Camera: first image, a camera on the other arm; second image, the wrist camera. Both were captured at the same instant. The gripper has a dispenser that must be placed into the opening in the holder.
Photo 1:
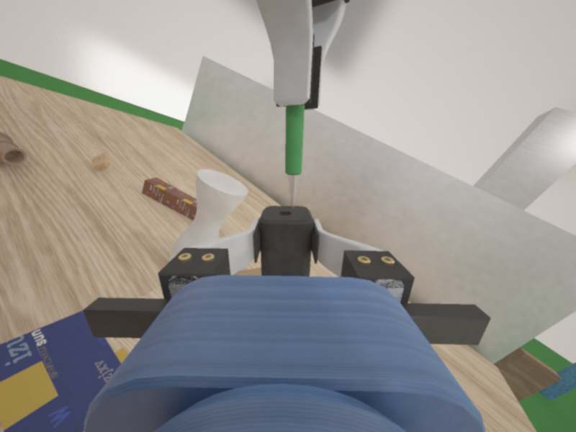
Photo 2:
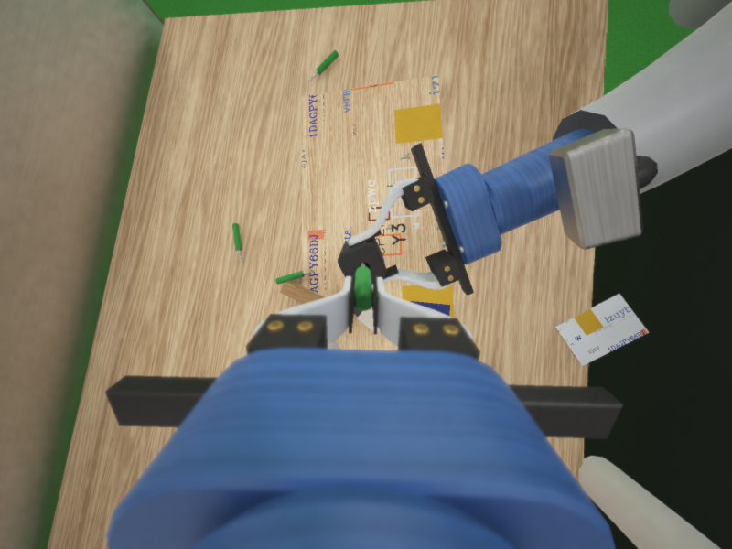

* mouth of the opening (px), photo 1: (285, 213)
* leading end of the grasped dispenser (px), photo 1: (292, 208)
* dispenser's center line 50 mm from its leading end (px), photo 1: (294, 115)
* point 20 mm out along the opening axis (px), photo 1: (285, 180)
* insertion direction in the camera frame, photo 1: [-0.01, 0.94, 0.33]
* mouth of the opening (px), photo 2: (364, 267)
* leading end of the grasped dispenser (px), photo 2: (362, 263)
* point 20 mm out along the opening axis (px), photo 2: (364, 277)
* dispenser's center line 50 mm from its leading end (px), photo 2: (363, 291)
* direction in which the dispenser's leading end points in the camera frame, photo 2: [0.00, -0.33, 0.94]
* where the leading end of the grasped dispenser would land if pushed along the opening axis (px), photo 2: (362, 262)
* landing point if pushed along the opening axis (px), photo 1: (292, 213)
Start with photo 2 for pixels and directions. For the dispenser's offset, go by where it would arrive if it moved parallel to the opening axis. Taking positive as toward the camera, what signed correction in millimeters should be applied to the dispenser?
-4.2 mm
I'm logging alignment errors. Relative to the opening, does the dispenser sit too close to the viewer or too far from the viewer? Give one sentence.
It sits too close to the viewer.
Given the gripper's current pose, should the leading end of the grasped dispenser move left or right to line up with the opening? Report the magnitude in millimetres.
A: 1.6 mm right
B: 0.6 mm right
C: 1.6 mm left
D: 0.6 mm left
A
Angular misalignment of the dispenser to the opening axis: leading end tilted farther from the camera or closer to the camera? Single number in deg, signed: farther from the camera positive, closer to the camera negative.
+1
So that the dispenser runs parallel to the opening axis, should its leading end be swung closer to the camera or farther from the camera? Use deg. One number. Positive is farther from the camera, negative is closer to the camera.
-1
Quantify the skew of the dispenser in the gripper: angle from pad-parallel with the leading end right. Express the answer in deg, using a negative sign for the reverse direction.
-1
